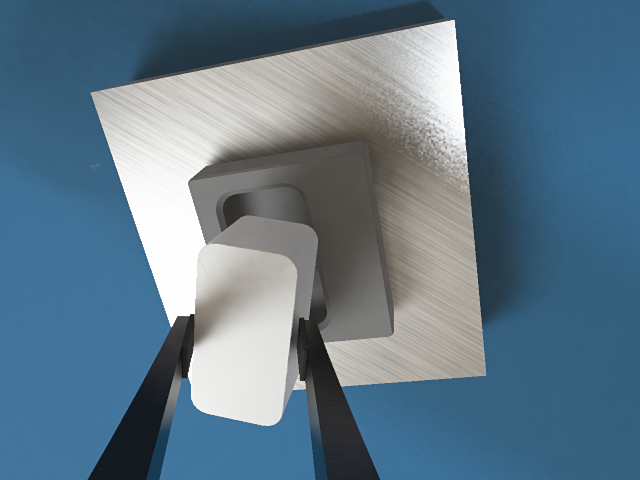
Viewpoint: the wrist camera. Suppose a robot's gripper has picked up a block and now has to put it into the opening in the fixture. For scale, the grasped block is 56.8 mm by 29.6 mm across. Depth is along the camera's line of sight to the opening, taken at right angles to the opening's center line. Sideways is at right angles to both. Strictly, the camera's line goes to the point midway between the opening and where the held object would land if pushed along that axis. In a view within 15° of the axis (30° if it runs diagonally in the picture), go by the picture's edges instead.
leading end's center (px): (269, 296)
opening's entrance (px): (275, 264)
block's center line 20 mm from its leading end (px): (253, 320)
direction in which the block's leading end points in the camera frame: [0.17, -0.28, 0.94]
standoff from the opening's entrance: 14.7 mm
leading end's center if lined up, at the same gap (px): (266, 283)
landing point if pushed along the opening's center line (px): (278, 277)
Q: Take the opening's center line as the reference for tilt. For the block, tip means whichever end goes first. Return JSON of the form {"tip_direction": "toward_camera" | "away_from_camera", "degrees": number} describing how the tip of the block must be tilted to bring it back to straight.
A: {"tip_direction": "toward_camera", "degrees": 5}
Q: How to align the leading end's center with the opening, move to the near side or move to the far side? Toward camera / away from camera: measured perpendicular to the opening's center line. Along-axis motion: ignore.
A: near side
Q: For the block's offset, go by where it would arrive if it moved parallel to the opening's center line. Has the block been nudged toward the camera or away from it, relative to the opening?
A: Away from it
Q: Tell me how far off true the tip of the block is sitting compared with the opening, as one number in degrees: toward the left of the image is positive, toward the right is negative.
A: -5°
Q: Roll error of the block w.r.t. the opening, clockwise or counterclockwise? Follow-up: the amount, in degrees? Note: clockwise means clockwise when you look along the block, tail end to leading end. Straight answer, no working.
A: clockwise, 17 degrees
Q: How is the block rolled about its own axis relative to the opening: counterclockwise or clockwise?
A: clockwise
